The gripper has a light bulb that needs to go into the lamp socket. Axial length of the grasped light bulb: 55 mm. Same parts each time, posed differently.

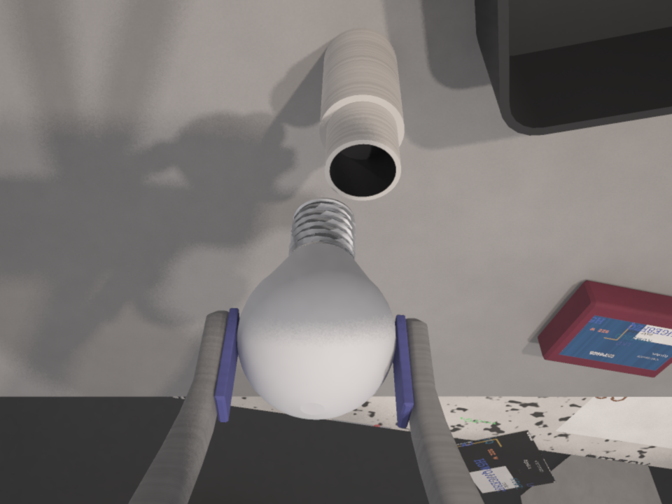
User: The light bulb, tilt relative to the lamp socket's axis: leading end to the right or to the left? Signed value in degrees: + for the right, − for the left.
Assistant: 1

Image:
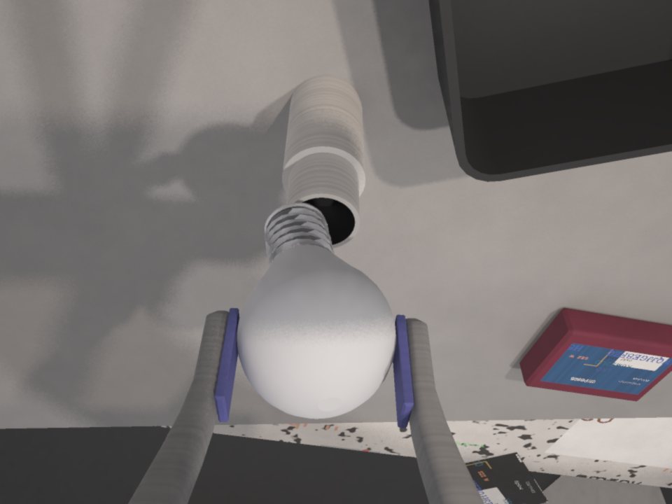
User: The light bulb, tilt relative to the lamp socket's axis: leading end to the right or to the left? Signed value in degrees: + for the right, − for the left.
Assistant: -10

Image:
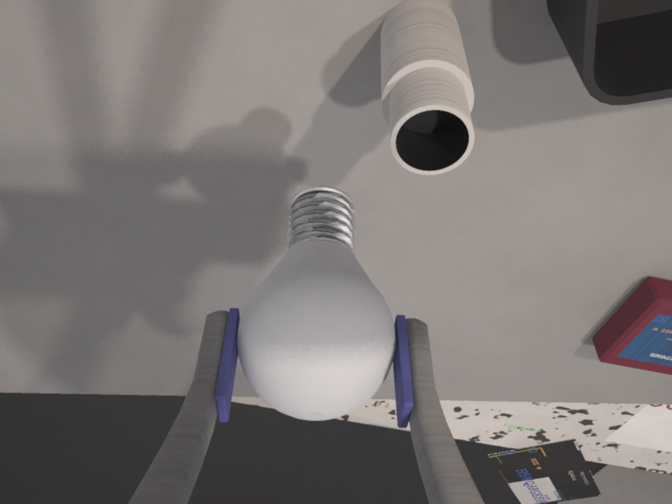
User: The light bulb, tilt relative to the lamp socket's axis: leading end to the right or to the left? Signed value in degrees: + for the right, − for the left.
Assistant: -1

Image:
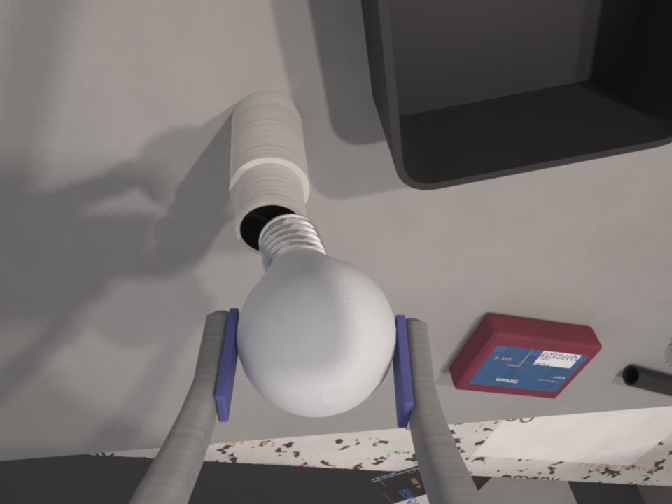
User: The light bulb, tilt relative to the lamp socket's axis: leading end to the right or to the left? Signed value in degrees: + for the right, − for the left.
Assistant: -7

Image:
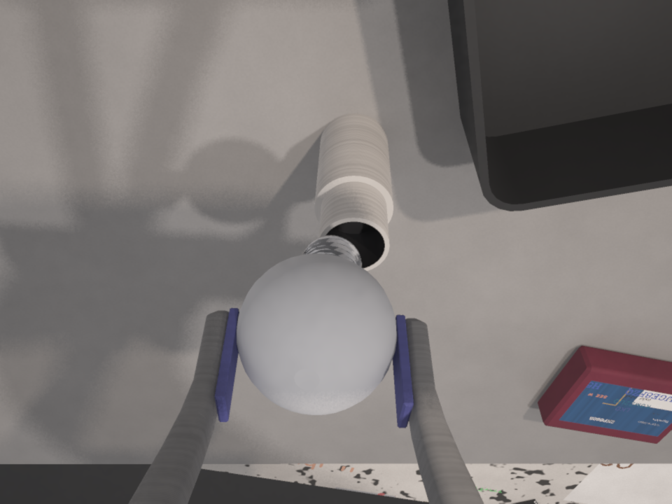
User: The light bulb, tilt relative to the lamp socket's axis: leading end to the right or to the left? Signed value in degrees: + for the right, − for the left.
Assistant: 3

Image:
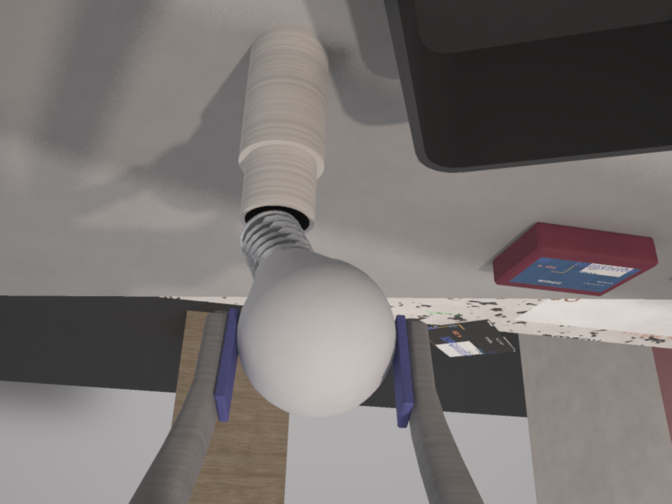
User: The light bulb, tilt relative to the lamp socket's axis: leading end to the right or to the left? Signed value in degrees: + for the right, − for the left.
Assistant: -19

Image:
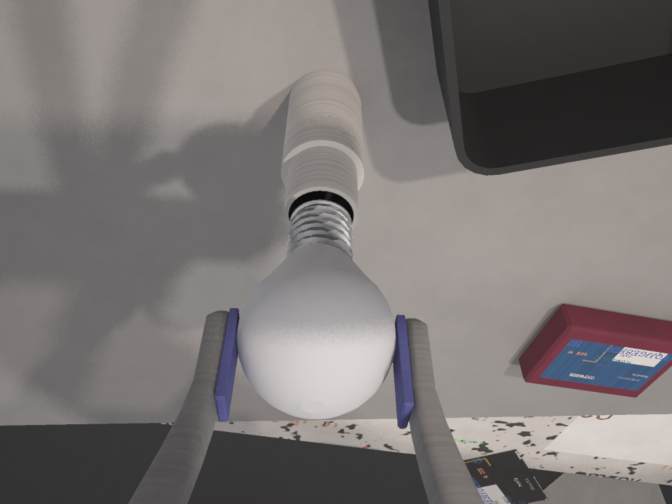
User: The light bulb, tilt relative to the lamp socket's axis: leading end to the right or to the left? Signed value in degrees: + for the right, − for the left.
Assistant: 0

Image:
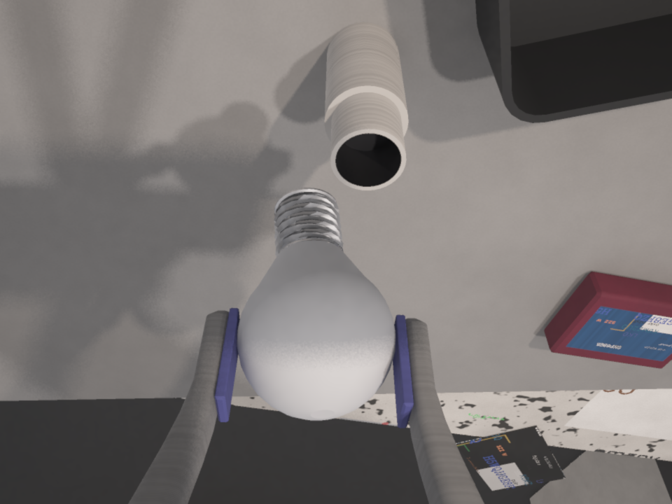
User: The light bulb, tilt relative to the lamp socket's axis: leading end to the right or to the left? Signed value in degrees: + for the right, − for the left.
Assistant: -6
